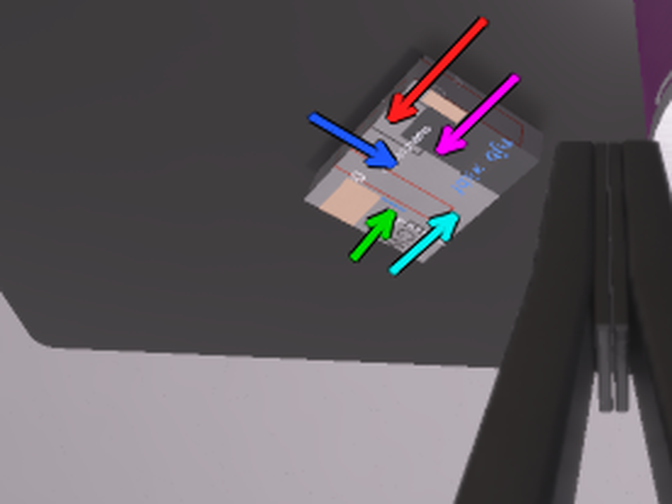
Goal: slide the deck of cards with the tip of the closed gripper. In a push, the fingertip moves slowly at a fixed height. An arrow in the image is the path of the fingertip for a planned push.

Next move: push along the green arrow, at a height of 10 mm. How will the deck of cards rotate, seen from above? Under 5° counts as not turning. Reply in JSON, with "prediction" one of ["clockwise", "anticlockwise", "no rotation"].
{"prediction": "no rotation"}
